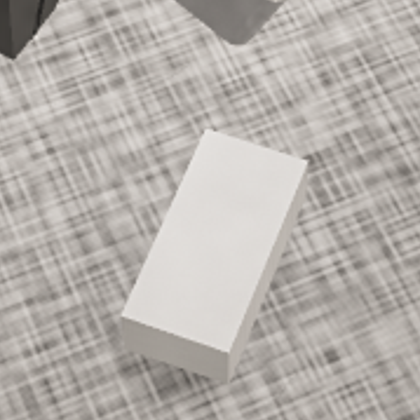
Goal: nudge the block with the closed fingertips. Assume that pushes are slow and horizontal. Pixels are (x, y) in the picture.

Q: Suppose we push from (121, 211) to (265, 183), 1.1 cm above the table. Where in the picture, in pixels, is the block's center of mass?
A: (217, 254)

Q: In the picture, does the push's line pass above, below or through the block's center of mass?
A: Above it

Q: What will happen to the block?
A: It slides, and turns clockwise by about 40° (seen from above).
